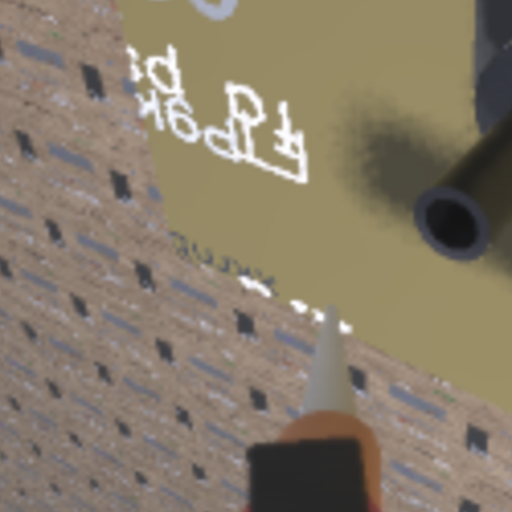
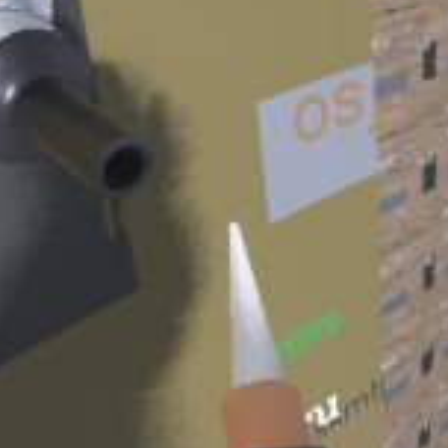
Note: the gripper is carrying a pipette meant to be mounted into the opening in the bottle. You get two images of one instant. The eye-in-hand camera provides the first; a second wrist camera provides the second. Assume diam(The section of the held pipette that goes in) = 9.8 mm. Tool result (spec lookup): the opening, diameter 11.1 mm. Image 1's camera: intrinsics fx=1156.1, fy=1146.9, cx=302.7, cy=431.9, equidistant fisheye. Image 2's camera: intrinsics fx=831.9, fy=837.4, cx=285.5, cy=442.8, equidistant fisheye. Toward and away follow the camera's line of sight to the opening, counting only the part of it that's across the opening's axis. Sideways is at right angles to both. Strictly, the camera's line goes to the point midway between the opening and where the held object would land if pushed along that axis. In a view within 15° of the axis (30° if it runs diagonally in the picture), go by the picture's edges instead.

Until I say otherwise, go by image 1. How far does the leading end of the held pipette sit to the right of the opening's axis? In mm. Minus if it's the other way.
-4.4
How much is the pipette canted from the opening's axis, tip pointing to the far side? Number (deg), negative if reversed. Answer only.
27
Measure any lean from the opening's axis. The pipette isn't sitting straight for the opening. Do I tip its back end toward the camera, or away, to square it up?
Away
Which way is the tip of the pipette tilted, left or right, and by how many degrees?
Left, 20 degrees
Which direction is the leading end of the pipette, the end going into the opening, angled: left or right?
left
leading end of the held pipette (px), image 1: x=331, y=309
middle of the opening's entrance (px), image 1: x=451, y=224
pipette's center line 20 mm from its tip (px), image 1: x=329, y=373
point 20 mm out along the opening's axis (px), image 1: x=397, y=280
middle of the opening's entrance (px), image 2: x=123, y=168
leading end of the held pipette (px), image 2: x=233, y=226
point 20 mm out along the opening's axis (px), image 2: x=175, y=207
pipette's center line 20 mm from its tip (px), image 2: x=246, y=306
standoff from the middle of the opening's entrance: 33.1 mm
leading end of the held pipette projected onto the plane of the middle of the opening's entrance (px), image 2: x=142, y=159
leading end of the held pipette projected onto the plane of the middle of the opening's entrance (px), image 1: x=427, y=215
